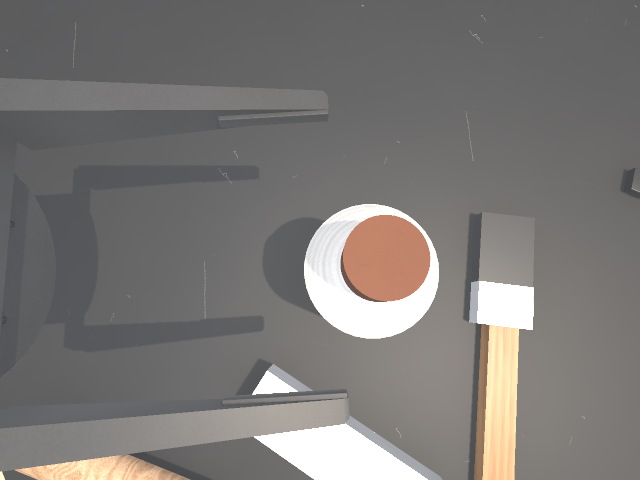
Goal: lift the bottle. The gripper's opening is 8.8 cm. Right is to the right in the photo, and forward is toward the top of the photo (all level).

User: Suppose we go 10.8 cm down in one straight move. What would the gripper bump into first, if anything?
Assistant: The table
